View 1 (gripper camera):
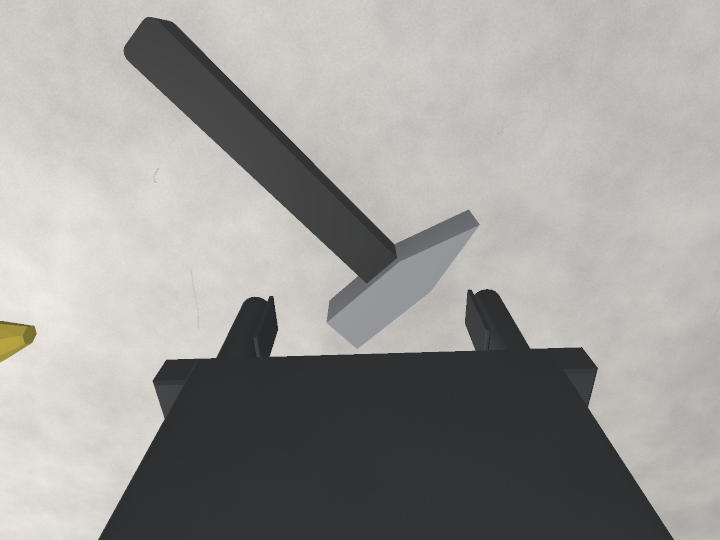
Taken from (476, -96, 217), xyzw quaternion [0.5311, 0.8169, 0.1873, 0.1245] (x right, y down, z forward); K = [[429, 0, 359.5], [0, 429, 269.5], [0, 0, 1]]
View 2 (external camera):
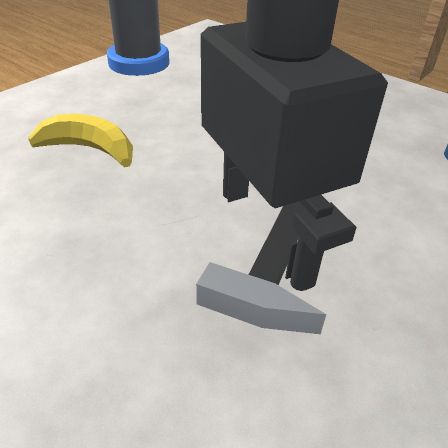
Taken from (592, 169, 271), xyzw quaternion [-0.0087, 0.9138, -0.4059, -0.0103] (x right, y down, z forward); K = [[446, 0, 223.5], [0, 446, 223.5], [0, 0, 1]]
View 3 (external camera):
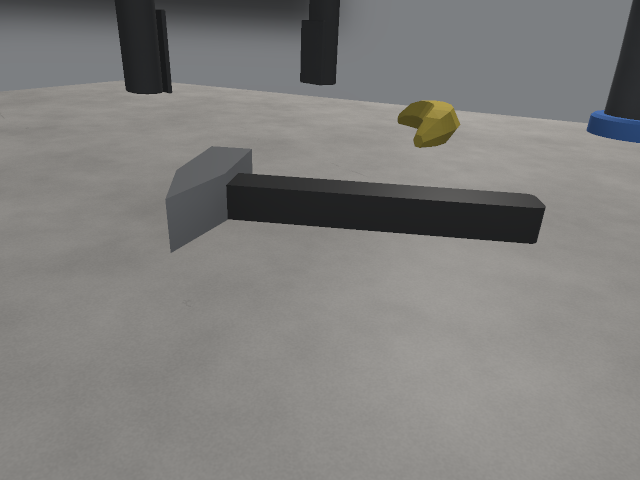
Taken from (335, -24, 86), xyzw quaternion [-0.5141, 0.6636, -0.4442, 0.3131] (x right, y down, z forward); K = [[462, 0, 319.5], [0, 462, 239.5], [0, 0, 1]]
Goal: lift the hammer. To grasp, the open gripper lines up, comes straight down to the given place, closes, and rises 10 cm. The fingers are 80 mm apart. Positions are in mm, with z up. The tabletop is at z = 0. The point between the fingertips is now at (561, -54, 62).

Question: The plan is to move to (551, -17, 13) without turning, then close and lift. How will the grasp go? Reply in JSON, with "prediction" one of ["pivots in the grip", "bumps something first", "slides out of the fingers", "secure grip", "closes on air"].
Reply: {"prediction": "bumps something first"}
